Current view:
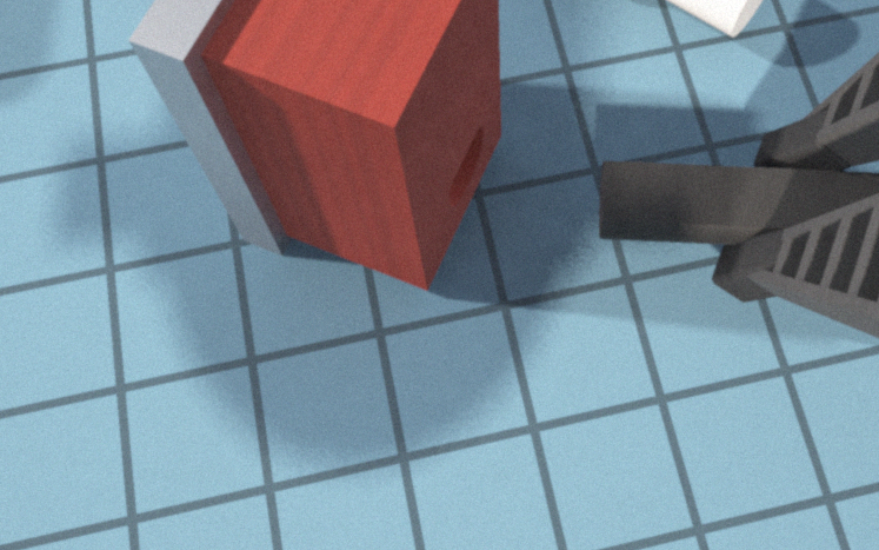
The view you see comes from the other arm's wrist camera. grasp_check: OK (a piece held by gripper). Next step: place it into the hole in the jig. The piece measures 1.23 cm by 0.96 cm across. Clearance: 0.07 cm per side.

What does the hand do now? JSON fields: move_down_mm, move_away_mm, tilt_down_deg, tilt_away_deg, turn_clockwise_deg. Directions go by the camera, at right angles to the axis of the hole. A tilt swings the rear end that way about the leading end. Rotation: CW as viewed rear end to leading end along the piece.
{"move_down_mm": 2.5, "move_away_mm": -0.1, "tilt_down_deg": 18, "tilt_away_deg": -8, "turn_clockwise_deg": 0}
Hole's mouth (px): (466, 166)
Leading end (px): (601, 199)
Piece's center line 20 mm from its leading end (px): (730, 205)
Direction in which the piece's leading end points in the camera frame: [-1.00, -0.04, 0.02]
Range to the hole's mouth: 17.5 cm
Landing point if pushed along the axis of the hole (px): (472, 151)
